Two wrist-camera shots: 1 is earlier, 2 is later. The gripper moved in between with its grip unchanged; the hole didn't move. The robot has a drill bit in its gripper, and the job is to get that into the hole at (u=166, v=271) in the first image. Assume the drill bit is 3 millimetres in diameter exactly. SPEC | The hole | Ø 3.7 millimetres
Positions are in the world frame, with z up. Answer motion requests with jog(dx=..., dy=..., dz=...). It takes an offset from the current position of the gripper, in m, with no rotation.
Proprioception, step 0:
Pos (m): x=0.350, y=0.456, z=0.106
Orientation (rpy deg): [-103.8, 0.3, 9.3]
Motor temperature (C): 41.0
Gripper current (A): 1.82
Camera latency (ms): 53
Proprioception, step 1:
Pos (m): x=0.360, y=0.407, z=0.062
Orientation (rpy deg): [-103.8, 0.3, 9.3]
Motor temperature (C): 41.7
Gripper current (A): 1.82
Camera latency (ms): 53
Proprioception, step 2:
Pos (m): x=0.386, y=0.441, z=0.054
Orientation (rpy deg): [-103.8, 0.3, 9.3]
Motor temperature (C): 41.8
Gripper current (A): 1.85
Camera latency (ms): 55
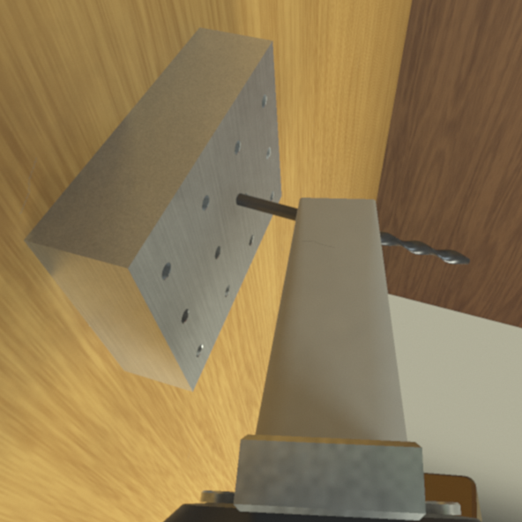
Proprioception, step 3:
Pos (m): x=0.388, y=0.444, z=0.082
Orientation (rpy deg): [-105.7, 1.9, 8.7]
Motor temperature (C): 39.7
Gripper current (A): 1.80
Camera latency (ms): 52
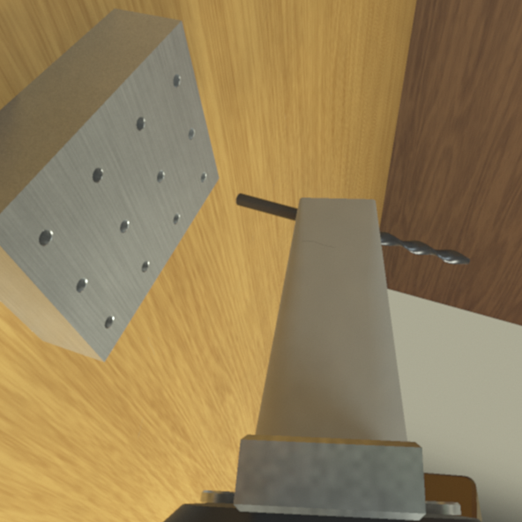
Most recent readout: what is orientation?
[-105.7, 1.9, 8.7]

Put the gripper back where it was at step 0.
jog(dx=-0.038, dy=0.012, dz=0.024)

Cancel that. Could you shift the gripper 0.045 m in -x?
jog(dx=-0.045, dy=0.000, dz=0.000)
